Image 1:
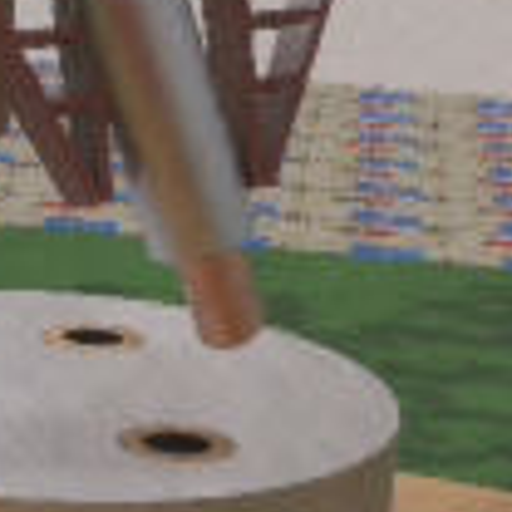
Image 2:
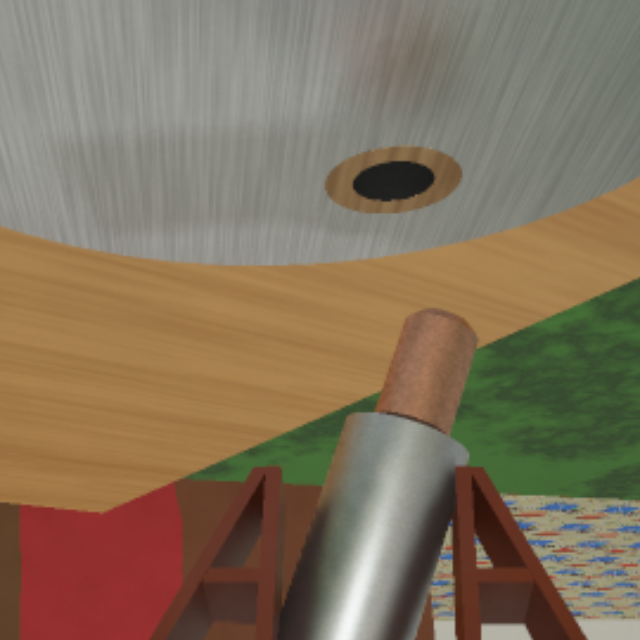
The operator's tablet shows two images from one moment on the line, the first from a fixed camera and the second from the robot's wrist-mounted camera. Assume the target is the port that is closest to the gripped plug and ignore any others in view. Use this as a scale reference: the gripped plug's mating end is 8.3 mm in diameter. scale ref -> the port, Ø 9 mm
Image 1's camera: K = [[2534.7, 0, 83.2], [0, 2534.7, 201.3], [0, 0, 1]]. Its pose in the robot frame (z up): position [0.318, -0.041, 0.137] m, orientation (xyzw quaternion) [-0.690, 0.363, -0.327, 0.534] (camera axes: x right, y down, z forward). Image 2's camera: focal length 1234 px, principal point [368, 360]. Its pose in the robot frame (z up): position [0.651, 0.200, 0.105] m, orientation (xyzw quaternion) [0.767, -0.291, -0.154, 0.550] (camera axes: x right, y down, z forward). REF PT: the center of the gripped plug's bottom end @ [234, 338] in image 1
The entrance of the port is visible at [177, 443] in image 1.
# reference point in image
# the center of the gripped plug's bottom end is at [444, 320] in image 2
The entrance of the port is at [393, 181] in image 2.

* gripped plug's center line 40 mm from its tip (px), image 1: [140, 38]
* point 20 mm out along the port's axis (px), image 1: [188, 287]
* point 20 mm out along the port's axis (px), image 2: [411, 352]
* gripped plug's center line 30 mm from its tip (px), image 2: [361, 583]
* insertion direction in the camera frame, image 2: [-0.08, -0.93, 0.35]
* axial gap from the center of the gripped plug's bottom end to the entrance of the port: 14.8 mm
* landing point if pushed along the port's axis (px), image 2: [431, 200]
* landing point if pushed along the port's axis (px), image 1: [225, 454]
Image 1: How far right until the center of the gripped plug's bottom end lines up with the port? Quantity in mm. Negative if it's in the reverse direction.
-6.0
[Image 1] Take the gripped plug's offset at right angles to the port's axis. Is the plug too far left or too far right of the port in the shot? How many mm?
Right, 6.0 mm
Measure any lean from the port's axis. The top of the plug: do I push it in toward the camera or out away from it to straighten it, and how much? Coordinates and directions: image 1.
Out away from the camera, 10 degrees
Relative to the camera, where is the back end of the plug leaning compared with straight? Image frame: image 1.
Toward the camera
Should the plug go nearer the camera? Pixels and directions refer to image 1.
No
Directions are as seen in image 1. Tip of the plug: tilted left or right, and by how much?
Right by 20°
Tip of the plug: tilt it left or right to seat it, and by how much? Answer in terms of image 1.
Left by 20°
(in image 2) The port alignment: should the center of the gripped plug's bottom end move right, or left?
left
